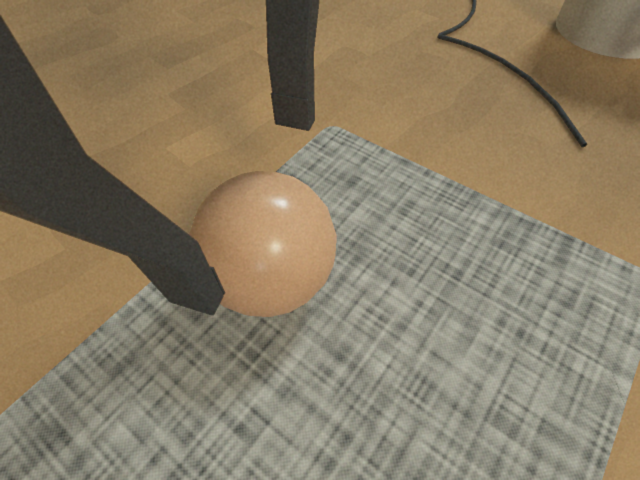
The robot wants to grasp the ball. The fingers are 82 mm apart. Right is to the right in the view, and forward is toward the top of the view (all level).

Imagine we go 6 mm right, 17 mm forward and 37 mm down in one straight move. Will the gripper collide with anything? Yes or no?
Yes
